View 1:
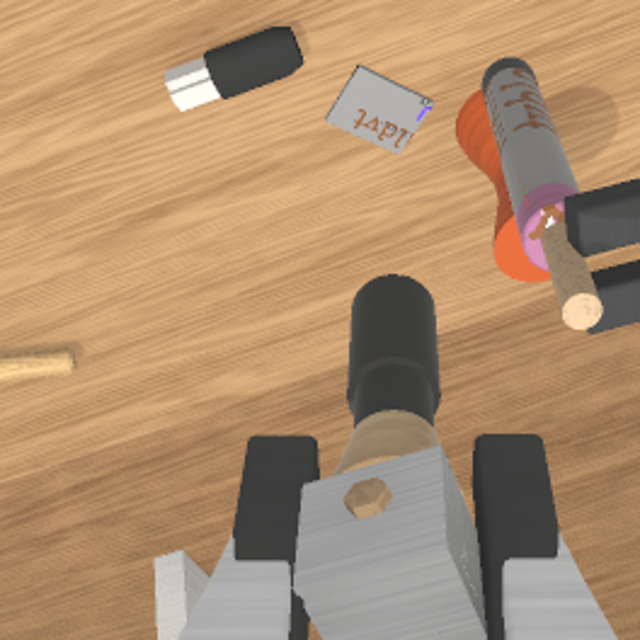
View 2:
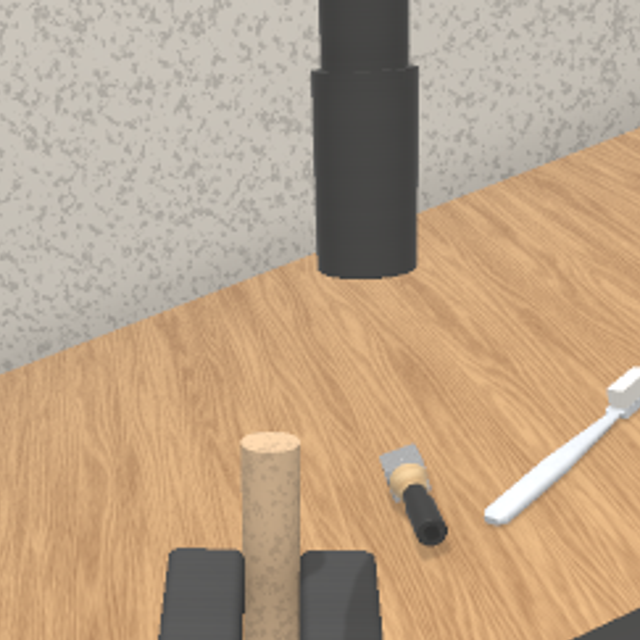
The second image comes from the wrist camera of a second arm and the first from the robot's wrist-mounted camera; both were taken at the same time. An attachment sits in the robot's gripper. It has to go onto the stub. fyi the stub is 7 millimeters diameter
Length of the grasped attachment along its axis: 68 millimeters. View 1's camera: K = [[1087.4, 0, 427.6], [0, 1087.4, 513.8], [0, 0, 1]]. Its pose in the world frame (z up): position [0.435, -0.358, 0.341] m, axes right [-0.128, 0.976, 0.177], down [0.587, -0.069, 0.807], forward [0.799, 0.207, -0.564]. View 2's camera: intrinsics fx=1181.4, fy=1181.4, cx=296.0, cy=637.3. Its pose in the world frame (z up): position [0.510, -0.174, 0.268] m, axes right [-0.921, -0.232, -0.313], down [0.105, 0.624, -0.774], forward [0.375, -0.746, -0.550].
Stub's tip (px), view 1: x=582, y=311
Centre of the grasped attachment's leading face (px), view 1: x=393, y=311
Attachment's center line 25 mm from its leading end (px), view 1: x=393, y=399
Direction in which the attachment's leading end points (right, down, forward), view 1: [-0.03, -0.65, 0.76]
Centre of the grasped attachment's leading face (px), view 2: x=367, y=268
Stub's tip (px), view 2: x=270, y=441
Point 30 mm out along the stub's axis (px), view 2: x=268, y=167
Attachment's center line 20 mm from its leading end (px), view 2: x=365, y=105
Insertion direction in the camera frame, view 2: [0.00, 0.87, 0.50]
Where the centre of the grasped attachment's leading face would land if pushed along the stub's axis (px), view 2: x=364, y=362
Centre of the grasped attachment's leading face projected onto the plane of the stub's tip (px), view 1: x=392, y=276
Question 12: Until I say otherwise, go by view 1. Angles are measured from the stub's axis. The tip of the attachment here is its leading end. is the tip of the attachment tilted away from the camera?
no
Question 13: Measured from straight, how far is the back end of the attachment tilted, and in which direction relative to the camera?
2.6°, away from the camera
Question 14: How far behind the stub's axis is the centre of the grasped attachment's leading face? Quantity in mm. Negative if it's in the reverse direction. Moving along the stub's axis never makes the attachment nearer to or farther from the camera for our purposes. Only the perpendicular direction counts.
-13.5
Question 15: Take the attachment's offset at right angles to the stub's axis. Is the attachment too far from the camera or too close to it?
Too close to the camera, by 13.5 mm.
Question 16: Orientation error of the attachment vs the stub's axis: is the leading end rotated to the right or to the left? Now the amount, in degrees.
1.1° right
